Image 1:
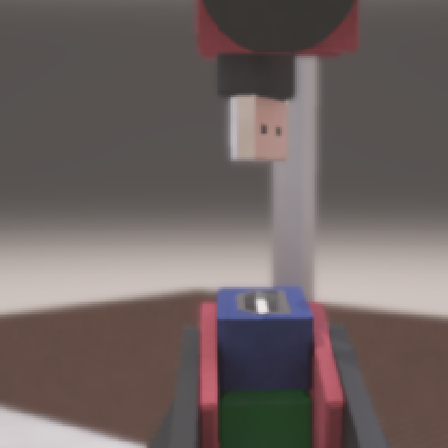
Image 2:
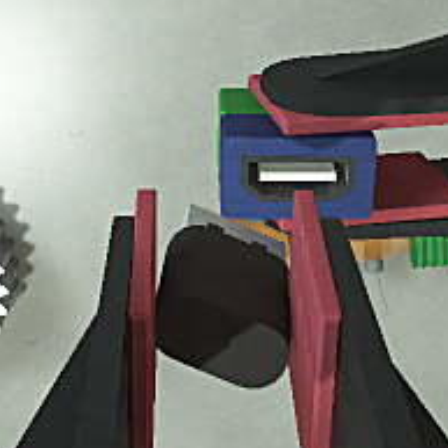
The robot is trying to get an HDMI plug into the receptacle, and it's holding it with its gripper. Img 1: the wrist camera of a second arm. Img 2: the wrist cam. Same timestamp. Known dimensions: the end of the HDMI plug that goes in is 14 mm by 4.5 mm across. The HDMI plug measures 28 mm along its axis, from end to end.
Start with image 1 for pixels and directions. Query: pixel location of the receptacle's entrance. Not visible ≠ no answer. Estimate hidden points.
(262, 301)
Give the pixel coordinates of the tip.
(257, 160)
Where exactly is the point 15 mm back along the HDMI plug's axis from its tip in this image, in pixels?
(256, 55)
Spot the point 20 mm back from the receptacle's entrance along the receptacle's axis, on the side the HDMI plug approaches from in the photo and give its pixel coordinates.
(261, 160)
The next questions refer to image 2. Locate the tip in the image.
(231, 236)
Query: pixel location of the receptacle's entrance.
(297, 179)
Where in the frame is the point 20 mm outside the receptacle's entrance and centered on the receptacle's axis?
(310, 238)
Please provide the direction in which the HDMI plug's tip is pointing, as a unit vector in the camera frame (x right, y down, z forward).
[0.10, -0.45, 0.89]
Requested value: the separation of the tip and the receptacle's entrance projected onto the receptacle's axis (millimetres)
19.3 mm
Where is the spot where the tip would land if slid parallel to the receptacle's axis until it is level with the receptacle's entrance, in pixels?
(227, 179)
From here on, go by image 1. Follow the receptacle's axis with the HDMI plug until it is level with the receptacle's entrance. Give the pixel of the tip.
(258, 288)
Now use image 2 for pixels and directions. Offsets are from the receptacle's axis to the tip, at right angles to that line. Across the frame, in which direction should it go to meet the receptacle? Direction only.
right
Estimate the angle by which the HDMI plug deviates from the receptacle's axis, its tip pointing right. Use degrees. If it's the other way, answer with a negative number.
5
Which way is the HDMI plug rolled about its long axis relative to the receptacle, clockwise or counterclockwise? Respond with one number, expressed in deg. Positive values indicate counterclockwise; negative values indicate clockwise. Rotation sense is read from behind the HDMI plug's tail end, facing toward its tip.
-23
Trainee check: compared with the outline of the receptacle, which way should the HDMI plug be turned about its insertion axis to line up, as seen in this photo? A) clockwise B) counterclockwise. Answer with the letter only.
B
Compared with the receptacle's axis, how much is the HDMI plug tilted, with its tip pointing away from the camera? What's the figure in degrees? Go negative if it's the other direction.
1
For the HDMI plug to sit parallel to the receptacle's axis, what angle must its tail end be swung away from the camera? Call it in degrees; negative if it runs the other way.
1
